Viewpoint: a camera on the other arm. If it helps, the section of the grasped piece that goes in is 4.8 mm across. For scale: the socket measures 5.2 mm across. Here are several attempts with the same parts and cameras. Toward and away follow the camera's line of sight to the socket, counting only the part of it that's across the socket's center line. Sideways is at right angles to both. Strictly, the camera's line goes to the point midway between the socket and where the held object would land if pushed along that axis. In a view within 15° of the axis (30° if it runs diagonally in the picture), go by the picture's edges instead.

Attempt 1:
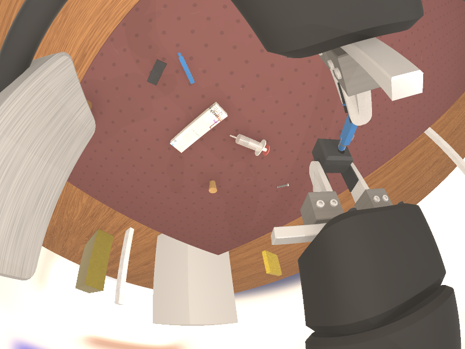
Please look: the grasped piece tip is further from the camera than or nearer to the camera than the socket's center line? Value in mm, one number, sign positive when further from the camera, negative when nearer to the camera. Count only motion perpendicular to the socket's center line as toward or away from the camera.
1
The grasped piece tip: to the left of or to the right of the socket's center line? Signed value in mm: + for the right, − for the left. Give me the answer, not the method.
-1
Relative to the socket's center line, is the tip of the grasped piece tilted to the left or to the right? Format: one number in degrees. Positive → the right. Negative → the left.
5

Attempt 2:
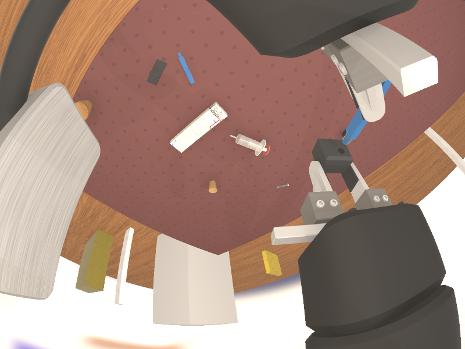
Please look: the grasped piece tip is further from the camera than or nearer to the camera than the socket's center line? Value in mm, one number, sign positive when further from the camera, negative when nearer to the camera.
-2
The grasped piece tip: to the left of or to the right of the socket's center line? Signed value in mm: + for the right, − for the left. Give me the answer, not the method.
-1
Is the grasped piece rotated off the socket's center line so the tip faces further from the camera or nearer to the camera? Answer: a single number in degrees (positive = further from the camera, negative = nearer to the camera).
4
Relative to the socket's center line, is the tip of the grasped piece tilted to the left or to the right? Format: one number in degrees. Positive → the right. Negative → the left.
-4

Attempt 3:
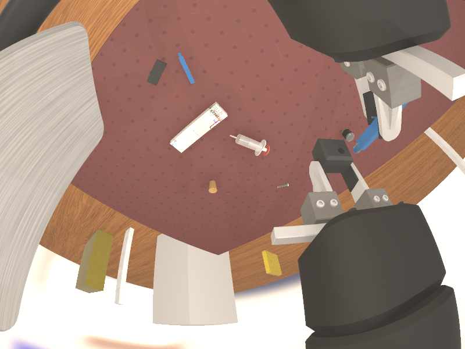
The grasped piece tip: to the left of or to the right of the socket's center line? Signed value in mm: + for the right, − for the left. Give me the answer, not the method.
8
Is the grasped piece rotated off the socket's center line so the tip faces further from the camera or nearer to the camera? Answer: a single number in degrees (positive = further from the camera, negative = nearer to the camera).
8
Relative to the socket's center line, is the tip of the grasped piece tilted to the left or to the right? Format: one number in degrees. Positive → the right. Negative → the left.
-7

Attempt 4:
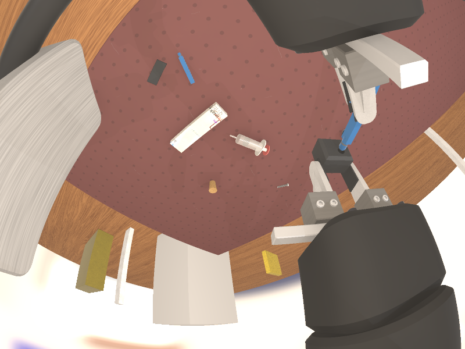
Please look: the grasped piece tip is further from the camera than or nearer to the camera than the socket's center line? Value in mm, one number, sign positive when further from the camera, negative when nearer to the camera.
1
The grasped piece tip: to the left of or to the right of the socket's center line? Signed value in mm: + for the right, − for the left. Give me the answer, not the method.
0
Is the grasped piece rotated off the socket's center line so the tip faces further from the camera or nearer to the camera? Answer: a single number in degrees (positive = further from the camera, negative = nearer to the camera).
-2
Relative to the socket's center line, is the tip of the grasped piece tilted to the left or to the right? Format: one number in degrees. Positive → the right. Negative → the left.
1
